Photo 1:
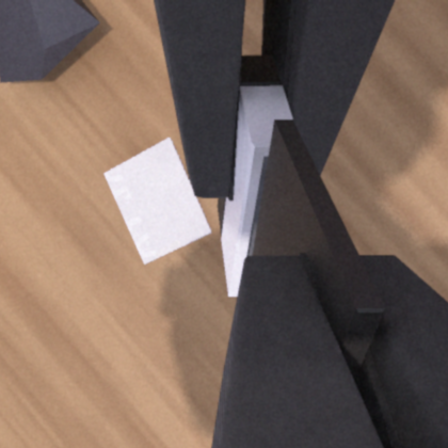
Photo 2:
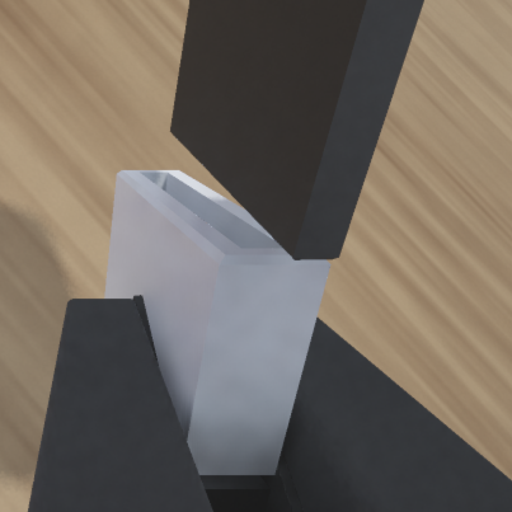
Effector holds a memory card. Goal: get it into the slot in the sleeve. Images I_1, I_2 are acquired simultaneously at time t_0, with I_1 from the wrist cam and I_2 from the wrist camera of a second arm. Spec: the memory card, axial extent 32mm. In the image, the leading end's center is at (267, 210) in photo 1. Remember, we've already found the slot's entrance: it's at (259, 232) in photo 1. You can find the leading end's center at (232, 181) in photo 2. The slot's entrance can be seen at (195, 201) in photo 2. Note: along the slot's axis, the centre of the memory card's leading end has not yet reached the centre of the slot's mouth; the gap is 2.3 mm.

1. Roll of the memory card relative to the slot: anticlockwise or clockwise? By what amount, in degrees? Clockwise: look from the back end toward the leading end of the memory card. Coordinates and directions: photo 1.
Clockwise, 1 deg
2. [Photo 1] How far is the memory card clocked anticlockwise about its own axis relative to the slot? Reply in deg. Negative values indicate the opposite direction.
-1
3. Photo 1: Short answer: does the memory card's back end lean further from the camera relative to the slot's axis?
No
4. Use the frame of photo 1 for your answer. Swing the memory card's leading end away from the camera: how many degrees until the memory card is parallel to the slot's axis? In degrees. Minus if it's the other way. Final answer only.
-6
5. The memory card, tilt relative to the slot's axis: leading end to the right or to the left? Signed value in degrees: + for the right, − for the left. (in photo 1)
-3
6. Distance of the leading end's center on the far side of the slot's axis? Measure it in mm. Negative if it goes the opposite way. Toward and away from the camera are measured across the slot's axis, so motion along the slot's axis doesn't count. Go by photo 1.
-5.5
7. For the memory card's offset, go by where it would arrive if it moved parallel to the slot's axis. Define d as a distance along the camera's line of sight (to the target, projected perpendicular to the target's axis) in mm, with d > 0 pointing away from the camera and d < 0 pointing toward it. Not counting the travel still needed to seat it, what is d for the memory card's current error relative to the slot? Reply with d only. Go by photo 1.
-5.5
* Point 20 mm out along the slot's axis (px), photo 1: (282, 347)
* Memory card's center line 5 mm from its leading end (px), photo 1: (274, 232)
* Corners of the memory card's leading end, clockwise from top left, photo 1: (273, 118), (292, 118), (261, 282), (247, 282)
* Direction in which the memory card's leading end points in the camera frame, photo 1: [-0.02, -0.70, 0.72]
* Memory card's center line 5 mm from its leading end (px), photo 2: (251, 93)
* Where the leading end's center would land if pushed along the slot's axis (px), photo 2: (225, 220)
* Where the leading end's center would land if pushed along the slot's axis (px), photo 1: (264, 199)
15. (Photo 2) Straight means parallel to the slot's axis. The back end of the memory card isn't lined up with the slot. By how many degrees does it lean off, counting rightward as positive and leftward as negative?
+2°
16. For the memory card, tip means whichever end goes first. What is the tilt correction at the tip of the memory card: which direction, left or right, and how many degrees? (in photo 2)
Right, 2°
